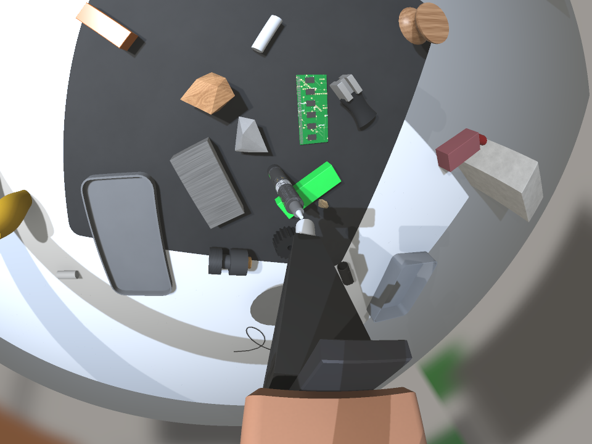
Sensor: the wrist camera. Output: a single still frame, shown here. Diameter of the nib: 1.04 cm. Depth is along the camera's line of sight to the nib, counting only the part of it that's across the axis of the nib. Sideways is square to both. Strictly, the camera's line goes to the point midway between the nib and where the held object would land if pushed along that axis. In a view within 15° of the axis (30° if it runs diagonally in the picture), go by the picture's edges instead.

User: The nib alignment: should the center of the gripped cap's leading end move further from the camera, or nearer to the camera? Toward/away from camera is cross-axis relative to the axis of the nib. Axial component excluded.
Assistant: Further

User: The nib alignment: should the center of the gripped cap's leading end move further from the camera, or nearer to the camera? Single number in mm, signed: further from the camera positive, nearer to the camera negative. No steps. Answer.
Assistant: 3.8

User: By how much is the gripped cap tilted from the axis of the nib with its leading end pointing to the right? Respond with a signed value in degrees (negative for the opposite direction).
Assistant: 14.8
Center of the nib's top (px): (301, 217)
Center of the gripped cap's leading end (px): (305, 226)
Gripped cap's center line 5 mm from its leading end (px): (305, 230)
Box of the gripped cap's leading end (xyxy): [295, 218, 314, 233]
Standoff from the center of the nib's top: 18.1 mm
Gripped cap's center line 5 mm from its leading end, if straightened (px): (307, 229)
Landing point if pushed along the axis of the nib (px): (298, 214)
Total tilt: 15.6°
